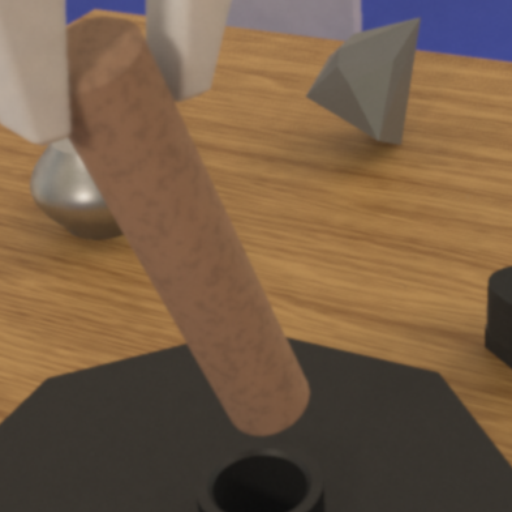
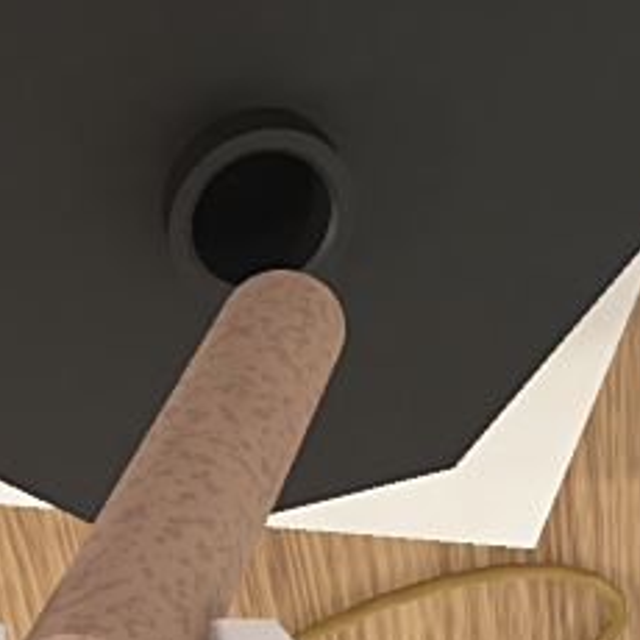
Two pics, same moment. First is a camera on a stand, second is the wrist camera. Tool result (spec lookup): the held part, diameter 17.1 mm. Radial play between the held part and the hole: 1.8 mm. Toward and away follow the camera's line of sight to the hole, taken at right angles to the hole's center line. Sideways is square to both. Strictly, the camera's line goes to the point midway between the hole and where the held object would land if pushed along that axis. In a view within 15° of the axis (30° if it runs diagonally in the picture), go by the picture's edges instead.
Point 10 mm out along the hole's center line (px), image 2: (272, 248)
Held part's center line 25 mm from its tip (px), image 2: (243, 404)
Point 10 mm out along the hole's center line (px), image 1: (256, 447)
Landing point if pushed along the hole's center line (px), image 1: (278, 494)
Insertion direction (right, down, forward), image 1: [0.05, 0.85, 0.53]
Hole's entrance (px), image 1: (259, 483)

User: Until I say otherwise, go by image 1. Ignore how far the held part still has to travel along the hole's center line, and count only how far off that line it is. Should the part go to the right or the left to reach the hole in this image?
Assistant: The left

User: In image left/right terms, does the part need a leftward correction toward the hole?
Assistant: Yes
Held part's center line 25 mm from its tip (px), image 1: (231, 328)

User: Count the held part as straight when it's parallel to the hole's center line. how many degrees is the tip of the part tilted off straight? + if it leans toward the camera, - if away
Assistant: -15°

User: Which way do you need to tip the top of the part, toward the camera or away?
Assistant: away

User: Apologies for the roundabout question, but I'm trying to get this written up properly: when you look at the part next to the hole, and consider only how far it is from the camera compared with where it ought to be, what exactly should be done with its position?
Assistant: Move it farther from the camera

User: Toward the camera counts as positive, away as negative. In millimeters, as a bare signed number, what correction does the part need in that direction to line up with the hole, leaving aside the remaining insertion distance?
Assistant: -4.0
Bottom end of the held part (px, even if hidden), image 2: (283, 325)
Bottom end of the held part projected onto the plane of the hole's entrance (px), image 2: (257, 260)
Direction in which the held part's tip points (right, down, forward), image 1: [0.27, 0.64, 0.72]
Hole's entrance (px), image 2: (261, 223)
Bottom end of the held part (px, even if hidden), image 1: (270, 403)

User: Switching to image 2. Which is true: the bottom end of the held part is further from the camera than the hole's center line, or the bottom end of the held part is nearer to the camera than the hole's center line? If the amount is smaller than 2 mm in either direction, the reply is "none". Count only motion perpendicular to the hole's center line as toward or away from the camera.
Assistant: Further

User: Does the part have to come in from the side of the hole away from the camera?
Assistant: Yes
